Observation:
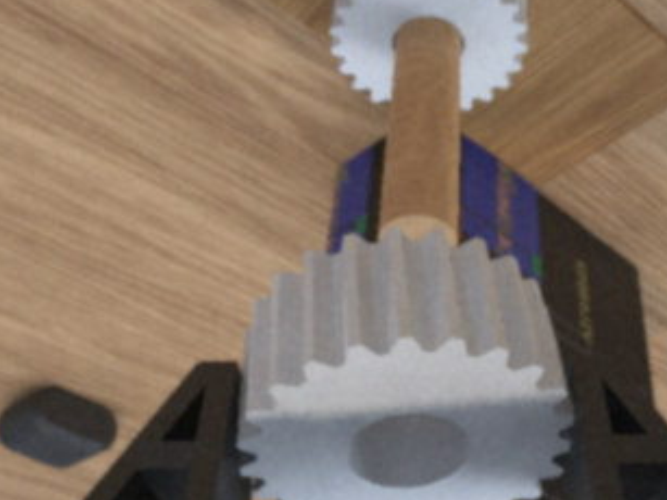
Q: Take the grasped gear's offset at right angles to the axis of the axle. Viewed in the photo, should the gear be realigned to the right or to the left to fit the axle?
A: Right

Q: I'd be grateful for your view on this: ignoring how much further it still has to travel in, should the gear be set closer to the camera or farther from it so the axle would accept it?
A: farther

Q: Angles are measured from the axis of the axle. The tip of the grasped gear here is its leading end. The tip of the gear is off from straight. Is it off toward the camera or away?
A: away

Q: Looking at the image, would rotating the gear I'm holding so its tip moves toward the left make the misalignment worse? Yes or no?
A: Yes

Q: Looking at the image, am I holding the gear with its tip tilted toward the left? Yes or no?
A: Yes
